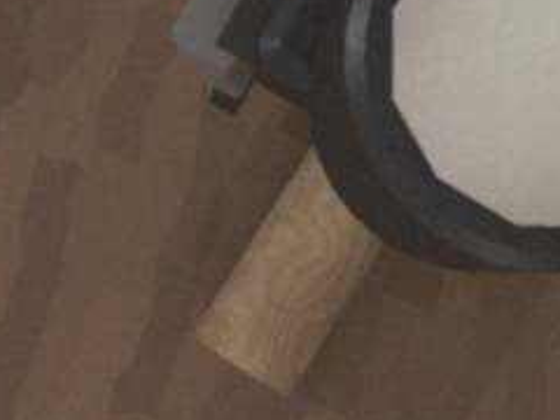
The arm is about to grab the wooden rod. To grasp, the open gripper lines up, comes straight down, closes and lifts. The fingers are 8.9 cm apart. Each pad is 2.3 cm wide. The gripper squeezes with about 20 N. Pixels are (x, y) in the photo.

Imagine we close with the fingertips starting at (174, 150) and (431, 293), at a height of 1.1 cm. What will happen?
It's held firmly, and lifts cleanly.
